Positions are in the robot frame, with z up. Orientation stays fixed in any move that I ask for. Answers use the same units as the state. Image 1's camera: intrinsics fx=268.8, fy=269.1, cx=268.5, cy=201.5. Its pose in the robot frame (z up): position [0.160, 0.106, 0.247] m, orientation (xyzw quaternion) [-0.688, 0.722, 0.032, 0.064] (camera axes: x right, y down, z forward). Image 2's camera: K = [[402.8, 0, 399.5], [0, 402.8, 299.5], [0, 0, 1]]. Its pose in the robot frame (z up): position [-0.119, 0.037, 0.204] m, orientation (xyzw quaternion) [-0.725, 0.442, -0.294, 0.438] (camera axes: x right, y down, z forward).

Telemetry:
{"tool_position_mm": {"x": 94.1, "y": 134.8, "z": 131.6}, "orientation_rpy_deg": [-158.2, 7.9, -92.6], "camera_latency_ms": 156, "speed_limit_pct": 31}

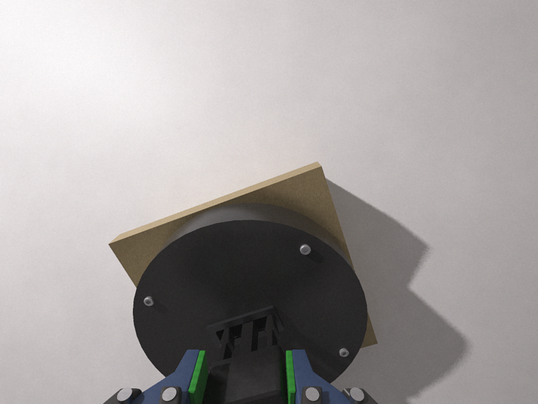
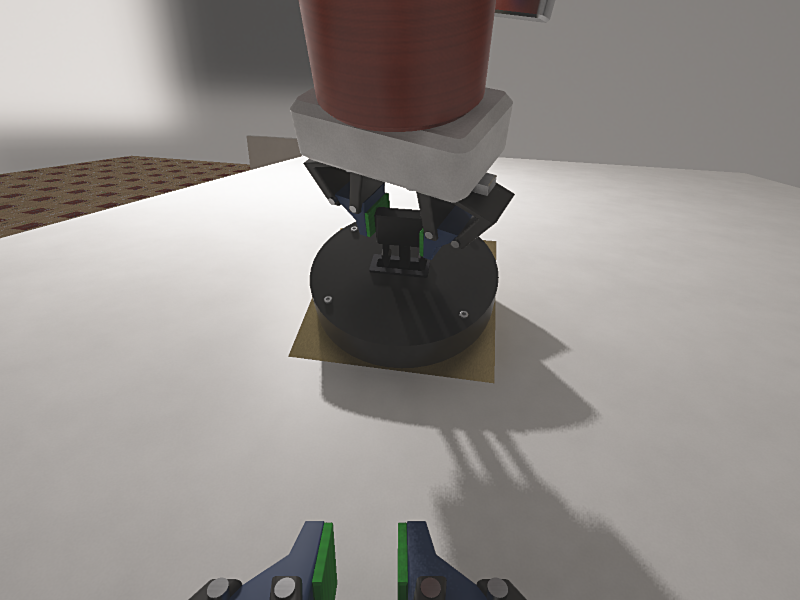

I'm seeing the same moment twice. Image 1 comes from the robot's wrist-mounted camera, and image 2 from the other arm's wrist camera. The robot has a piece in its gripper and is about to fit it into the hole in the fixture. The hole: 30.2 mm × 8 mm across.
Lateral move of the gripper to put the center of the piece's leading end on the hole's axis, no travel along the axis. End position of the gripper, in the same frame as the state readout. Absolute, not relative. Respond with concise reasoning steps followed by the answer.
Now at {"x": 94.1, "y": 134.8, "z": 131.6}
Move by {"x": -1.4, "y": 3.0, "z": -0.2}
x: 94.1 - 1.4 = 92.7
y: 134.8 + 3.0 = 137.8
z: 131.6 - 0.2 = 131.4
=> {"x": 92.7, "y": 137.8, "z": 131.4}

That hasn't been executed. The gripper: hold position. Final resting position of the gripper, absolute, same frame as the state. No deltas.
{"x": 94.1, "y": 134.8, "z": 131.6}

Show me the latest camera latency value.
156 ms
